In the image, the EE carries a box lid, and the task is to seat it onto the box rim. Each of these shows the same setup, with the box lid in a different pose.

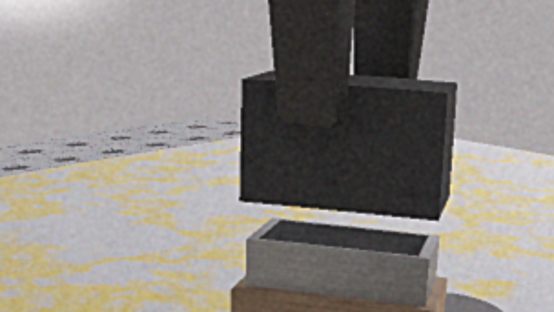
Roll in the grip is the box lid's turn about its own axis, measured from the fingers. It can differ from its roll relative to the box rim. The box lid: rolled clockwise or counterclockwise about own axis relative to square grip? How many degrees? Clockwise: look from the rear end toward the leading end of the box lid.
counterclockwise, 17°
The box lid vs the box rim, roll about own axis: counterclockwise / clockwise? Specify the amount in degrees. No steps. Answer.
0°
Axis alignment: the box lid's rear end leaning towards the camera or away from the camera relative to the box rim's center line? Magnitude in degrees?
0°
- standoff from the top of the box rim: 11 mm

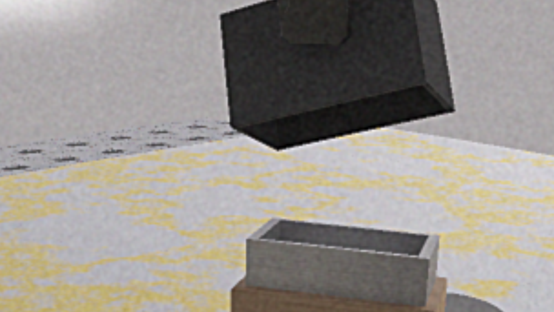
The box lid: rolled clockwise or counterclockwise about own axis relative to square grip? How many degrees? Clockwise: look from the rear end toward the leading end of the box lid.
clockwise, 5°
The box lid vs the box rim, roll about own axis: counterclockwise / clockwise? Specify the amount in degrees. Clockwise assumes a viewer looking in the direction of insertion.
clockwise, 8°
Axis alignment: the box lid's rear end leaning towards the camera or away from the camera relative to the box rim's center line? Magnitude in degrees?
away, 26°
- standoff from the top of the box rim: 34 mm

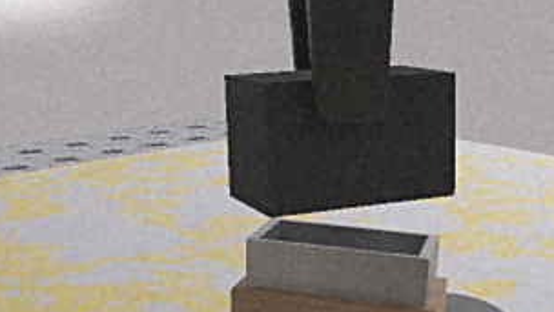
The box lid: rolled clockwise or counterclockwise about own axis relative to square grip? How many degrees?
counterclockwise, 18°
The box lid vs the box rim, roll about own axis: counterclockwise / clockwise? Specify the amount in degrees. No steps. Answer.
counterclockwise, 38°
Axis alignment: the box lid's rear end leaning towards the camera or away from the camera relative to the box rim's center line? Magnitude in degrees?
0°
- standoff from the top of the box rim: 13 mm

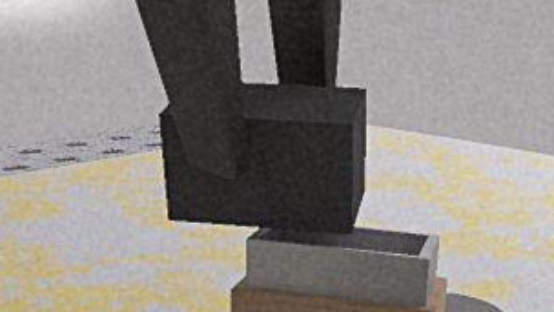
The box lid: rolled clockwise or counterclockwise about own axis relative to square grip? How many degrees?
counterclockwise, 23°
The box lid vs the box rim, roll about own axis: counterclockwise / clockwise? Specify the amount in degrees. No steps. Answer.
counterclockwise, 4°
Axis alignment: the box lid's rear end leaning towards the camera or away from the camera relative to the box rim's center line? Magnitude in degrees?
towards, 13°
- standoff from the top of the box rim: 4 mm

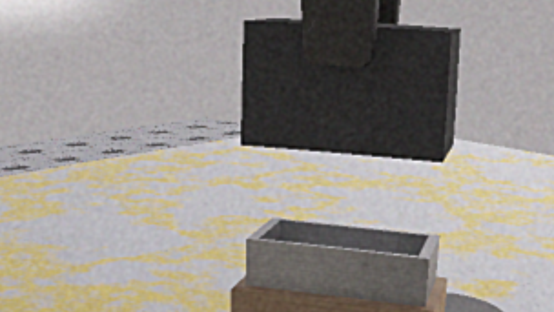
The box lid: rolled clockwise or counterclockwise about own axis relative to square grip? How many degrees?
0°
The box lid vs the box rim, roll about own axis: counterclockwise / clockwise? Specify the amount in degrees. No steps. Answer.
0°
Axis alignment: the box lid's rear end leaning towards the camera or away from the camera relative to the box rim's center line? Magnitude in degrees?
0°
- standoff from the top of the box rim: 26 mm

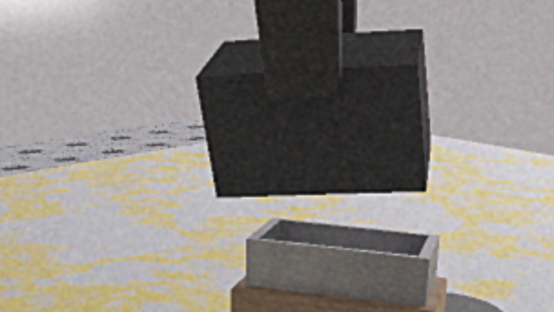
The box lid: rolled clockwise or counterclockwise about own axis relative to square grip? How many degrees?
clockwise, 2°
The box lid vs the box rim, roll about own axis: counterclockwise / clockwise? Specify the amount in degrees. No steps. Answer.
counterclockwise, 4°
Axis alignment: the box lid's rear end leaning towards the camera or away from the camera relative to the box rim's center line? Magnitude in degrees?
towards, 14°
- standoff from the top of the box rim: 21 mm

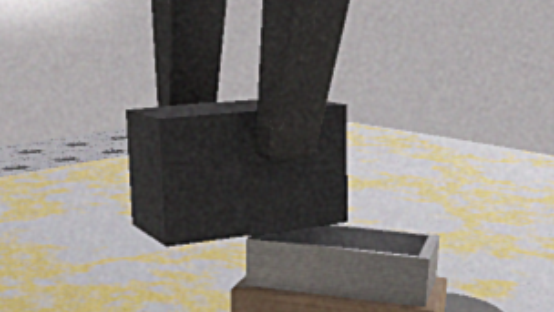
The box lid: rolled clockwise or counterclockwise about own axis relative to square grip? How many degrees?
clockwise, 18°
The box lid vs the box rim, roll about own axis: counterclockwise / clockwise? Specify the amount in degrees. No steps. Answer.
counterclockwise, 42°
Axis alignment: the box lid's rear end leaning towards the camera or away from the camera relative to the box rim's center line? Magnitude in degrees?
away, 1°
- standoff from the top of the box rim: 2 mm
